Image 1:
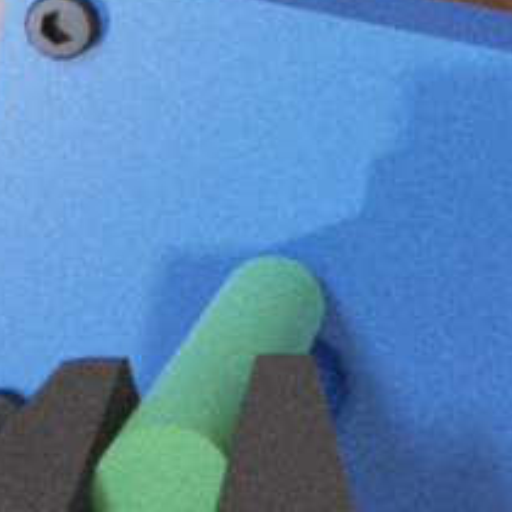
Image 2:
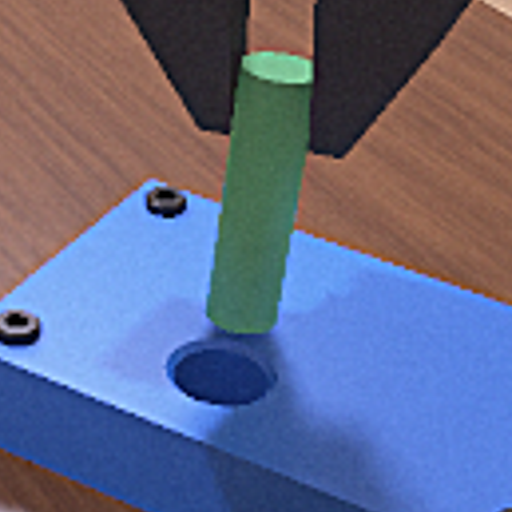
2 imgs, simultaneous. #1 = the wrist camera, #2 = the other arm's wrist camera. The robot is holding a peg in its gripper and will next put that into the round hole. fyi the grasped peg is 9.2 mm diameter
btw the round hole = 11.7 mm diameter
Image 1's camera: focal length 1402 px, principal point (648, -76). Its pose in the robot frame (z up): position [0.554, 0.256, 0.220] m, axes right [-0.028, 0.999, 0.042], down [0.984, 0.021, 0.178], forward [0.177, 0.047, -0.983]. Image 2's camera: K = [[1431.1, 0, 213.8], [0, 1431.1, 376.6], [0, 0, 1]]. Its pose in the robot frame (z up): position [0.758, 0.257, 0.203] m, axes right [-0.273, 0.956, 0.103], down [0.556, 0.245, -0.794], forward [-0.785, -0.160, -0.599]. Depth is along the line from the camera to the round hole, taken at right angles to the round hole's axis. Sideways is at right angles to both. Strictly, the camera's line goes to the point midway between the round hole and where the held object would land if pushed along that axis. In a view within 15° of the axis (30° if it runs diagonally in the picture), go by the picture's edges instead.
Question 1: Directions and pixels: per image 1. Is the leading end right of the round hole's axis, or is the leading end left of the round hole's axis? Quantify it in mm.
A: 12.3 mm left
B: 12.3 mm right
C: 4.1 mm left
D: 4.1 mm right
C
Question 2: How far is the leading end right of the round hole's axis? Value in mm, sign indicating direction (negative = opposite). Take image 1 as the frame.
-4.1
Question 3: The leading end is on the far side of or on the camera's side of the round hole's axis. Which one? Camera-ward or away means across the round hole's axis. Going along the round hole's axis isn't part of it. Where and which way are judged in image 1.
camera's side
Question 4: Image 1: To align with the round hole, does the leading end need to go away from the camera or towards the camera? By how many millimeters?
away, 8.5 mm
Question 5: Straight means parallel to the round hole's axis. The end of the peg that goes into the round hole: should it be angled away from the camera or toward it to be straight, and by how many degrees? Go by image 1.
Toward the camera, 4°
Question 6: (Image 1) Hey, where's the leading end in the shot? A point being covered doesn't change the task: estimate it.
(272, 306)
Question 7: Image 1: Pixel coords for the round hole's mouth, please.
(282, 391)
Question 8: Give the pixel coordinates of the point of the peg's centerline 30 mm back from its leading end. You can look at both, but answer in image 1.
(176, 470)
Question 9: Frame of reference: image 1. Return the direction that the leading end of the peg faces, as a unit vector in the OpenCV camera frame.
[-0.05, -0.10, 0.99]
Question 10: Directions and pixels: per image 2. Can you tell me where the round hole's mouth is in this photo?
(221, 371)
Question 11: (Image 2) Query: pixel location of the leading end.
(241, 315)
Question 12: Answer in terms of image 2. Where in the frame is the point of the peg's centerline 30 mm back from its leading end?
(277, 91)
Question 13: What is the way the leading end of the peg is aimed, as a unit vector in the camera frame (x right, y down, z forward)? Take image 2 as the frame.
[-0.13, 0.83, 0.54]
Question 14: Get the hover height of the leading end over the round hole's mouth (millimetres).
2.3 mm
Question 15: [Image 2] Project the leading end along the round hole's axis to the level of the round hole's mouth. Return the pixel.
(239, 329)
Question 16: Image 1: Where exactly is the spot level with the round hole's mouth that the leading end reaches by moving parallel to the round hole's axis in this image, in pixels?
(277, 295)
